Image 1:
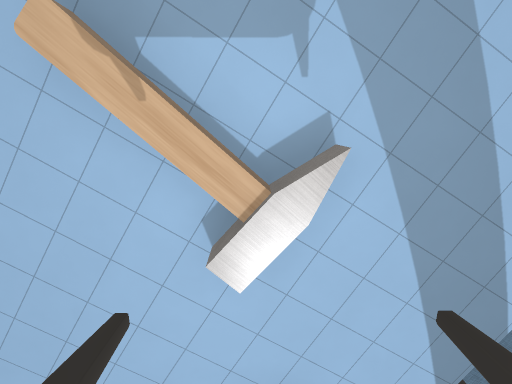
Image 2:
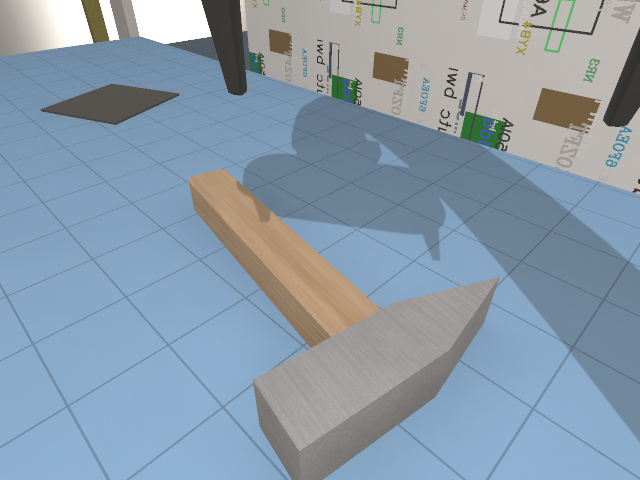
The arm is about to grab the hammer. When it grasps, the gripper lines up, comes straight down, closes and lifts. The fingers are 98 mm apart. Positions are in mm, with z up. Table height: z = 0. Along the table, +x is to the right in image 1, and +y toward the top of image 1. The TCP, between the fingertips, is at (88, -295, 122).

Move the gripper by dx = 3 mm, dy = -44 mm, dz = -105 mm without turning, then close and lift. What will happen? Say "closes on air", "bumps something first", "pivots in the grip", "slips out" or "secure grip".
slips out

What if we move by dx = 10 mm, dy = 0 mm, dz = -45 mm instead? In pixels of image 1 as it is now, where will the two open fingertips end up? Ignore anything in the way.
(191, 252) and (393, 251)

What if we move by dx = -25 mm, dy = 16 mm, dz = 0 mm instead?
(39, 274) and (364, 272)
